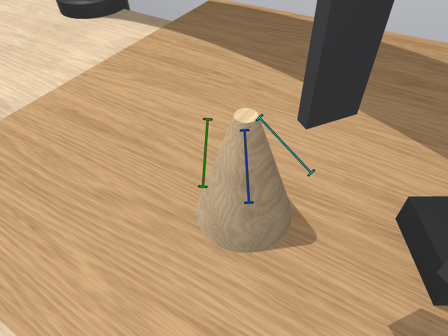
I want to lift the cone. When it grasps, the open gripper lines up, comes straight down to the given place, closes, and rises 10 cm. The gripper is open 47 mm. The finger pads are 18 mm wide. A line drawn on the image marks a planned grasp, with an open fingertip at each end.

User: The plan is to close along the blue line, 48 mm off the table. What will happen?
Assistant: It's held firmly, and lifts cleanly.
